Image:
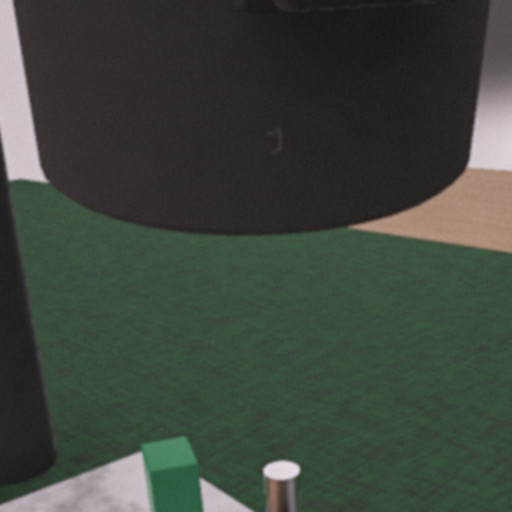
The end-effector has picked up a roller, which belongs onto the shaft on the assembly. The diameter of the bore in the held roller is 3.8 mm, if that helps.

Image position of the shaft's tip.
(281, 470)
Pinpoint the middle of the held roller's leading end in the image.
(255, 154)
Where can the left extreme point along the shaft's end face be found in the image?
(263, 471)
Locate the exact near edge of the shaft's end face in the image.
(282, 479)
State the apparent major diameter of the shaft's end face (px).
36 px
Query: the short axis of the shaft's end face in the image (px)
17 px
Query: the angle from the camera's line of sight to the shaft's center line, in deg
61°
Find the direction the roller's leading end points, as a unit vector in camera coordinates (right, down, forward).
[0.01, 0.83, 0.56]
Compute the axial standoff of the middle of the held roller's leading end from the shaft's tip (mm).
30 mm
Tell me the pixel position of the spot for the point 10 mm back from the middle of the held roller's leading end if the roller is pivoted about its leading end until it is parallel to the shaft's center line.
(248, 27)
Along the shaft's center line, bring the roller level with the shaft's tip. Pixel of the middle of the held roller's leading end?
(271, 461)
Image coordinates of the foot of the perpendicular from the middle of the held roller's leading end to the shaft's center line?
(266, 156)
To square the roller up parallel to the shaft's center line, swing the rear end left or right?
left
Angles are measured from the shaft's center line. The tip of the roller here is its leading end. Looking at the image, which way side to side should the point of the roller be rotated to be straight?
Right
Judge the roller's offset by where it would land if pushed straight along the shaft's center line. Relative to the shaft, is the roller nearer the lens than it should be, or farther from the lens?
Farther
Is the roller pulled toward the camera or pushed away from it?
pushed
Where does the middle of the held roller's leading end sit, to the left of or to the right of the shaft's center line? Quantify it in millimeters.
left, 1 mm
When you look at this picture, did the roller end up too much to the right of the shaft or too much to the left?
left
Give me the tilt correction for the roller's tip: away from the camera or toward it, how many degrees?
Toward the camera, 11°
